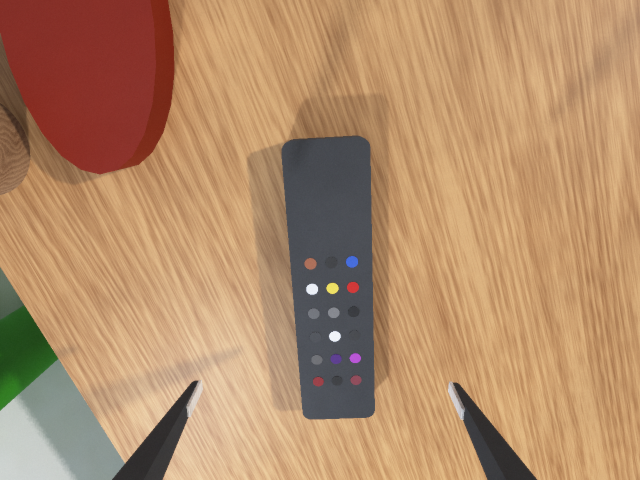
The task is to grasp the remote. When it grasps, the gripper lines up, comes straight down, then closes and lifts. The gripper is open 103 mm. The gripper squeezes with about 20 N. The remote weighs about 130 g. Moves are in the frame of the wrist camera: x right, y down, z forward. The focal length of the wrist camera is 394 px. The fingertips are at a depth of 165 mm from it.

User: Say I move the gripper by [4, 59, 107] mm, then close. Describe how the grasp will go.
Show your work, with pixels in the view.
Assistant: Open fingertips: [254, 413] and [403, 414]
Their height above the table: 7 mm
Way in: clear.
Between the pads: nothing. They close 3 mm to the side of it.
Answer: The fingers miss it, and close on air.

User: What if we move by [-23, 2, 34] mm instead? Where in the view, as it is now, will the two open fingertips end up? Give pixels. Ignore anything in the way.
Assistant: [177, 364] and [380, 365]

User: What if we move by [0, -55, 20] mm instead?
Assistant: [215, 253] and [434, 253]

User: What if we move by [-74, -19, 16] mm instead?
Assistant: [51, 330] and [274, 331]

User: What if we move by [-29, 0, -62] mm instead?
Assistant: [21, 471] and [413, 475]

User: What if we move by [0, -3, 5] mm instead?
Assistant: [206, 373] and [444, 374]

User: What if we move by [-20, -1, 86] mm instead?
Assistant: [211, 334] and [372, 335]

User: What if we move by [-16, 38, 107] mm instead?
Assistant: [225, 383] and [374, 384]

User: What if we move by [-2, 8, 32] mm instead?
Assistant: [217, 377] and [423, 378]
